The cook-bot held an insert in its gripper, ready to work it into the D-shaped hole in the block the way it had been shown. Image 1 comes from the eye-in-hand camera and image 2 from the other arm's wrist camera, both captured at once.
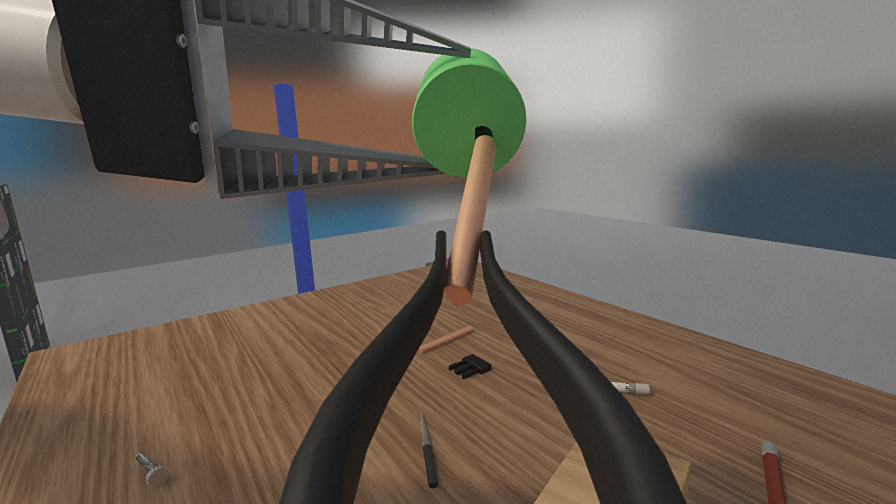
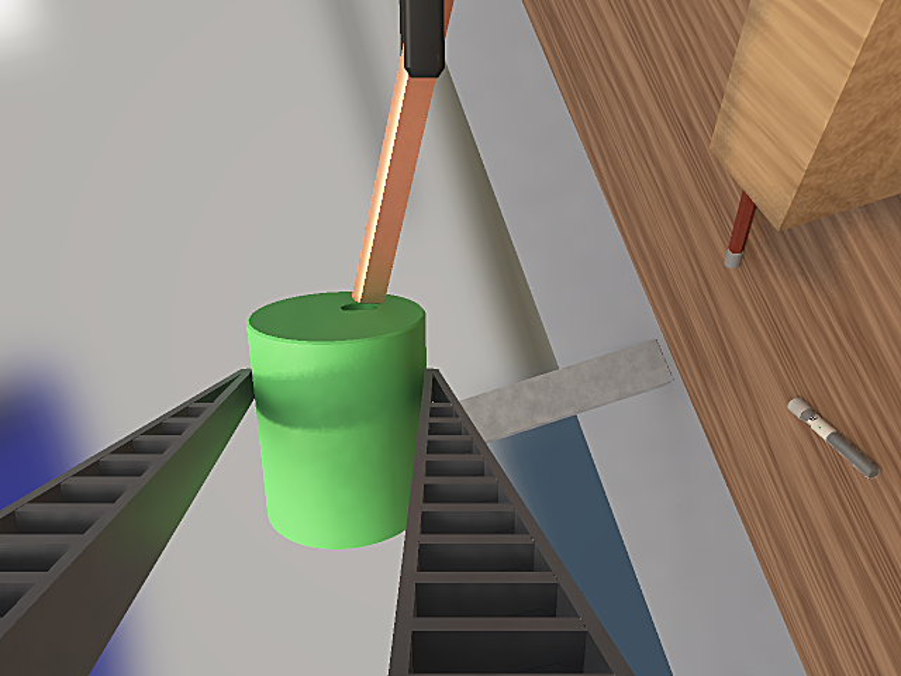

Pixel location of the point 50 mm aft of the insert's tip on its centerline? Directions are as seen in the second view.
(407, 117)
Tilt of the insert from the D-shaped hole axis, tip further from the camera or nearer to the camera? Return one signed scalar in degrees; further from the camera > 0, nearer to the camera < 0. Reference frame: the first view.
-11
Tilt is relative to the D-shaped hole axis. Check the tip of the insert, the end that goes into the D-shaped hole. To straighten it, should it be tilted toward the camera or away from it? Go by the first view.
Away from it
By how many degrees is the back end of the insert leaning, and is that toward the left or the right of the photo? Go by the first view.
12°, toward the left.
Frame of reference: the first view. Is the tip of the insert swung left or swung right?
It's swung right.
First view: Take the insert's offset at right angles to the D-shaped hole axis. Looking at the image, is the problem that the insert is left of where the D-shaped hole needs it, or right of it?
It's right of it.
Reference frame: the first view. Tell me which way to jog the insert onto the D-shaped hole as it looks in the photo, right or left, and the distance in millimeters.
Left, 0.6 millimeters
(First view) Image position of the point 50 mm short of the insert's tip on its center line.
(470, 219)
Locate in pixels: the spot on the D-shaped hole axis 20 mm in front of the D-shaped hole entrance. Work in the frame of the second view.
(355, 235)
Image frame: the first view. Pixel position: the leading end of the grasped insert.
(485, 144)
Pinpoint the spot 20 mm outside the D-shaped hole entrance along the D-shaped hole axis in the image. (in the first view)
(485, 152)
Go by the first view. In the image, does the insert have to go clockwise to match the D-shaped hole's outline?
Yes.
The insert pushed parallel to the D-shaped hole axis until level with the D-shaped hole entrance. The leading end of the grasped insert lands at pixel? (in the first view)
(484, 143)
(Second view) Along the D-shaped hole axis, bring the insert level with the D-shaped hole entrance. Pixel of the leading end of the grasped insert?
(368, 305)
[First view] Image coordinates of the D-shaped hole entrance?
(481, 137)
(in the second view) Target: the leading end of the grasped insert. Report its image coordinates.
(368, 299)
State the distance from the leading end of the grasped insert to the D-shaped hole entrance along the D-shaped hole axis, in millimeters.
1.8 mm
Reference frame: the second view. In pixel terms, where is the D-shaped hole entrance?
(359, 307)
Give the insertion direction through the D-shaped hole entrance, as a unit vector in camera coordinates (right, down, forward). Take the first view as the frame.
[0.00, -0.49, 0.87]
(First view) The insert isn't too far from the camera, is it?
Yes, it is.
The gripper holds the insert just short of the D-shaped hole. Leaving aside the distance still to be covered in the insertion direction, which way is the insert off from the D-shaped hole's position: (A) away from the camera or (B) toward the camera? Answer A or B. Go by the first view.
A
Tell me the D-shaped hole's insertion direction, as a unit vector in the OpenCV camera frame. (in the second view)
[0.00, 0.95, 0.32]
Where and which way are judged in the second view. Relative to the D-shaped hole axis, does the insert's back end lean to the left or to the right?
right
